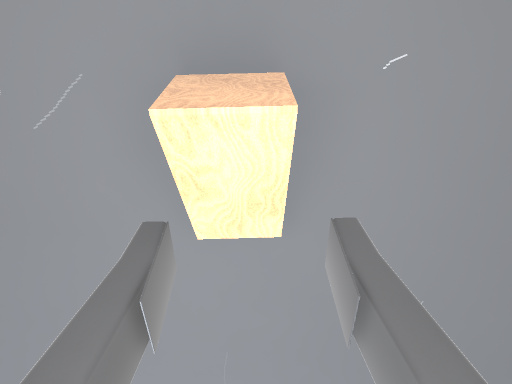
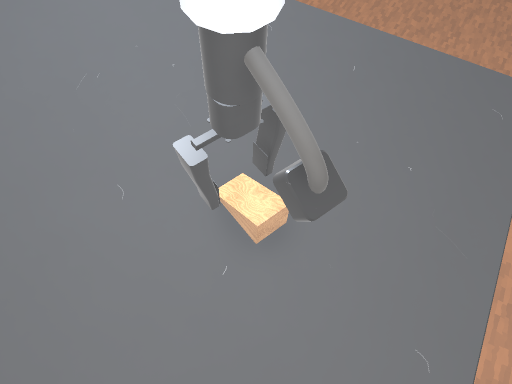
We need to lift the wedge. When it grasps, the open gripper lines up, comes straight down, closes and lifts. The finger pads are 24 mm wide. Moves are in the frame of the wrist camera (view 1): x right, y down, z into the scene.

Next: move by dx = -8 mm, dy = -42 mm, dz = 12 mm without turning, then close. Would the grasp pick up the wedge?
Yes

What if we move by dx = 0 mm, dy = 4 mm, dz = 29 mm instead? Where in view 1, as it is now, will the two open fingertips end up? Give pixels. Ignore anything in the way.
(188, 244) and (314, 241)

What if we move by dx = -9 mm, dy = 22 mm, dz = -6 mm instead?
(143, 309) and (305, 305)

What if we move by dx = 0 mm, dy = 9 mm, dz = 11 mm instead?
(179, 264) and (321, 261)

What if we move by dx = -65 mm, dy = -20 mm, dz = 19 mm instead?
(36, 193) and (172, 190)

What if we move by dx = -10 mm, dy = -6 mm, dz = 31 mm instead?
(167, 222) and (292, 220)

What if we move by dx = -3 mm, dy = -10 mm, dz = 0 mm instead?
(165, 220) and (319, 217)
